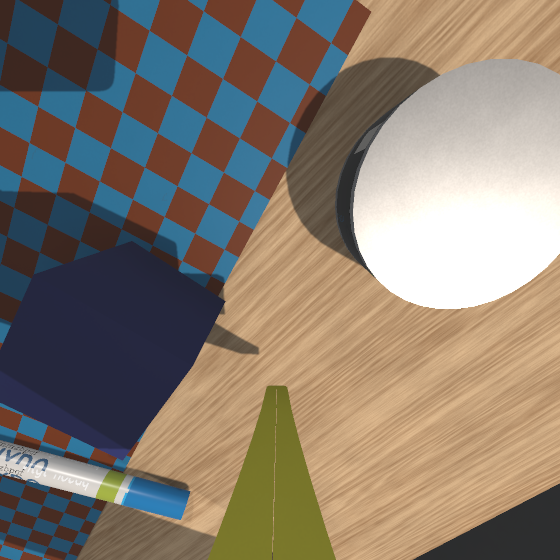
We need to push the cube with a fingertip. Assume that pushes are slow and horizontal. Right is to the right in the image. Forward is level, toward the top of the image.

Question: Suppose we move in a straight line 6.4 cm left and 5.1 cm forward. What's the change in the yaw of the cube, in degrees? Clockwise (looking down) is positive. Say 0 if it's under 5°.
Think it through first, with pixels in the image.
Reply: The push goes from (276, 388) to (139, 298).
In the image, it goes mostly left.
The center of mass is at (127, 338). Projected to the push's height, it's at (135, 330).
The push's line passes above the center of mass.
Pushing left, above the center of mass, turns it counterclockwise.
Answer: -40

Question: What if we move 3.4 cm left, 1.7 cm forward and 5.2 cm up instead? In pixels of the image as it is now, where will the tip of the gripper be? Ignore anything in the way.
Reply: (166, 461)
